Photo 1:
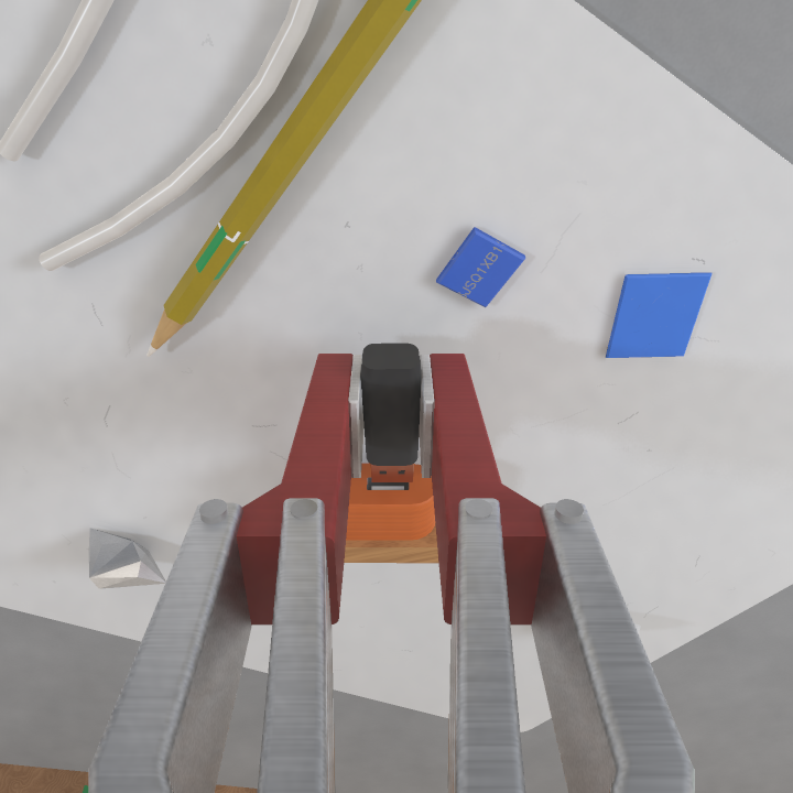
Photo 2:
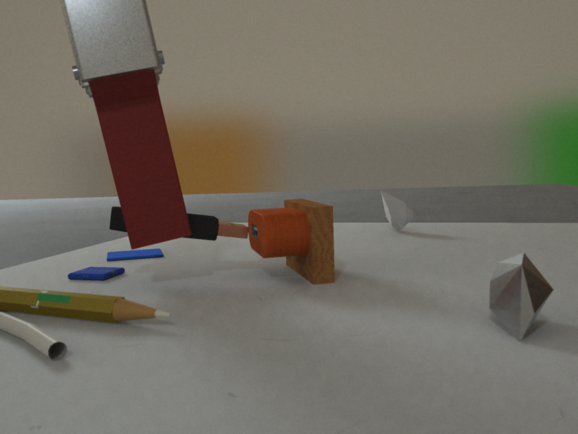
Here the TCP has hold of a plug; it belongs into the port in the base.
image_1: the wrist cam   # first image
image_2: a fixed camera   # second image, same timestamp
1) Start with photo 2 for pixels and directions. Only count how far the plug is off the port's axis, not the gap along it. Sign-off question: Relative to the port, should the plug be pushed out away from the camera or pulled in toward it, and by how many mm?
In toward the camera, 1 mm

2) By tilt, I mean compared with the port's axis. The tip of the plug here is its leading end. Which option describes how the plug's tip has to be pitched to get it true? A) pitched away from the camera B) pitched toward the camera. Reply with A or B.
B

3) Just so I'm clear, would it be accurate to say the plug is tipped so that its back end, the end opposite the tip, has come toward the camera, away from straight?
Yes

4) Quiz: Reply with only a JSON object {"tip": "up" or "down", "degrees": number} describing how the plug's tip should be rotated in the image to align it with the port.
{"tip": "up", "degrees": 9}
